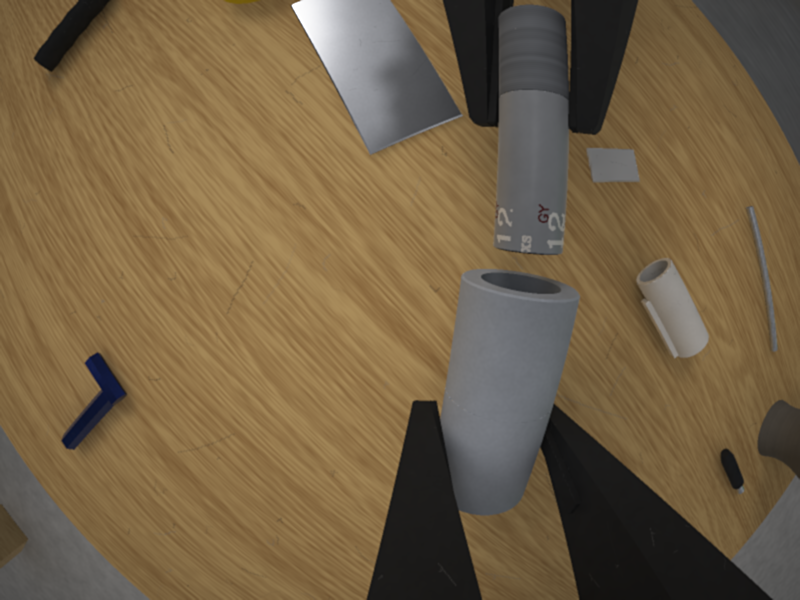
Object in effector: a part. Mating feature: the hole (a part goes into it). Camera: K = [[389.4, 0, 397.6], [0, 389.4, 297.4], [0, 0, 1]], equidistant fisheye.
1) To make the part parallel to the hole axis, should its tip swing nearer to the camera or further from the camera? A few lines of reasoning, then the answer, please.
Tip at [527, 250]
50 mm back along its center line: [532, 19]
If it were straight, that would be at [547, 17]
The difference has a component of 2.9 px further from the camera
At about 2.0 px/mm, that's 2.9 / 2.0 = 1.4 mm
Its tail end leans asin(1.4 / 50) = 2° that way, so its tip points nearer to the camera
Final answer: further
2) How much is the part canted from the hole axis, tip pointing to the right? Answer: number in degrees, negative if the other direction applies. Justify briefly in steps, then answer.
Tip at [527, 250]
50 mm back along its center line: [532, 19]
If it were straight, that would be at [547, 17]
The difference has a component of 15.1 px to the left
At about 4.76 px/mm, that's 15.1 / 4.76 = 3.2 mm
Its tail end leans asin(3.2 / 50) = 4° that way, so its tip points to the right
Final answer: 4
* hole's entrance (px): [521, 282]
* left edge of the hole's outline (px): [481, 275]
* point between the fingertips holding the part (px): [533, 127]
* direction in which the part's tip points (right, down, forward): [-0.04, 0.97, 0.23]
